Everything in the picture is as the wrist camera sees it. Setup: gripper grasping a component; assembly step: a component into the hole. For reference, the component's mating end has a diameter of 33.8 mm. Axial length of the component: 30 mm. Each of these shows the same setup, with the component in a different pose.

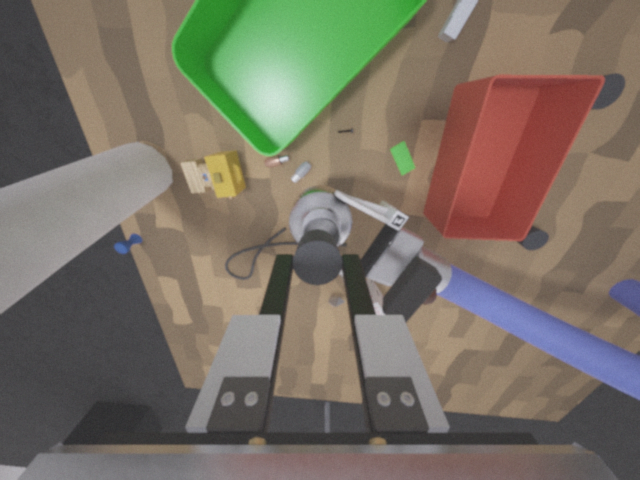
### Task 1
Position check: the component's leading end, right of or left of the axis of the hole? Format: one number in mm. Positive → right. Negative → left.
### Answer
-4
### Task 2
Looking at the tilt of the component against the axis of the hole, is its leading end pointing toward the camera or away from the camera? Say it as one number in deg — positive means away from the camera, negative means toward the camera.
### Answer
0.0
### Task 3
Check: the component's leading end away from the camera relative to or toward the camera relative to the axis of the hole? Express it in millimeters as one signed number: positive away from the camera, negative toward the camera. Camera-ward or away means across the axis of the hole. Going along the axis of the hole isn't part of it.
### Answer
0
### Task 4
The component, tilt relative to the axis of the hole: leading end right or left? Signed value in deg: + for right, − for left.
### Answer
0.0
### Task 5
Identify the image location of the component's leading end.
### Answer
(317,247)

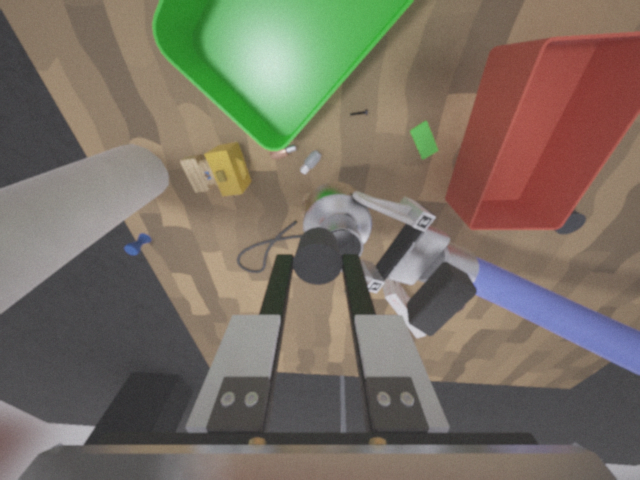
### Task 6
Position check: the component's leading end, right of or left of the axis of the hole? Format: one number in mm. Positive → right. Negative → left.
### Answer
-19
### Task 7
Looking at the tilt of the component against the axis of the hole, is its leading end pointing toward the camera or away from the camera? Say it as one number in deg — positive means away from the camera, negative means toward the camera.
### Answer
+0.2
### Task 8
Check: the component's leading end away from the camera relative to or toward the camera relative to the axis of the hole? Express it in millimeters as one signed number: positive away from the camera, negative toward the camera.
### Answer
-7
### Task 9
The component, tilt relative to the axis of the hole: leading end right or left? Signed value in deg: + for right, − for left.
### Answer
+1.2
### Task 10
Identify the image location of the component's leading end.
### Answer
(318,244)

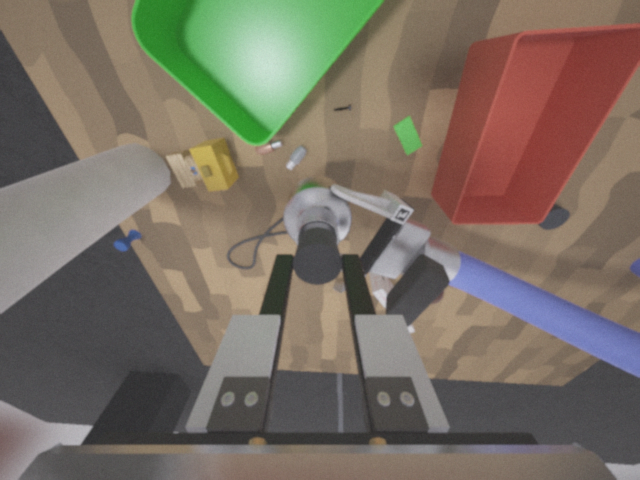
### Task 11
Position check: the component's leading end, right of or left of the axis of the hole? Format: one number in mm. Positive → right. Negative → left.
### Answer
0
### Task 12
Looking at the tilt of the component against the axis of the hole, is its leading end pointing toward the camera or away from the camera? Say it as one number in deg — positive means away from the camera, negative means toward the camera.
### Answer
0.0
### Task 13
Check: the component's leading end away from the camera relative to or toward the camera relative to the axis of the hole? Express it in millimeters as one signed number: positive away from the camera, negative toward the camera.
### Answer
0
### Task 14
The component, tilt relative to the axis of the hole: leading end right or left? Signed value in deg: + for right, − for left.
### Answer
0.0
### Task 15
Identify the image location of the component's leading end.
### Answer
(317,244)

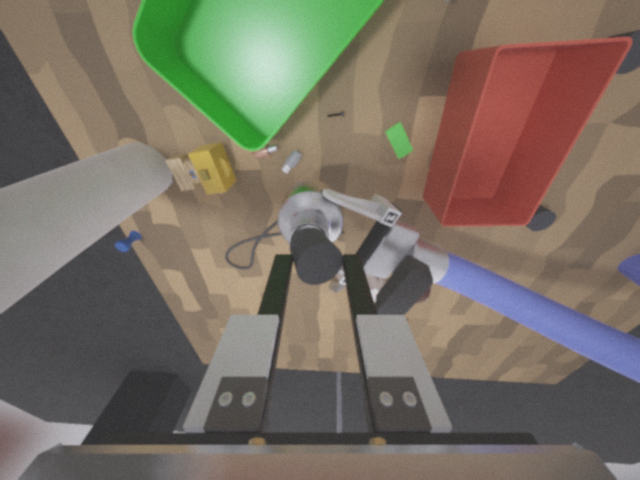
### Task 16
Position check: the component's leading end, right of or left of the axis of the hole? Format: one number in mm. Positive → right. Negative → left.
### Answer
-1
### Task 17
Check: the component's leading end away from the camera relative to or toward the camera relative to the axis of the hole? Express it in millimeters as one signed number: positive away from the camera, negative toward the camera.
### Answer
-7
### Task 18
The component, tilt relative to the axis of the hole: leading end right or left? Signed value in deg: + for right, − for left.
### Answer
-18.8
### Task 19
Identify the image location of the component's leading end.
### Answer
(308,244)
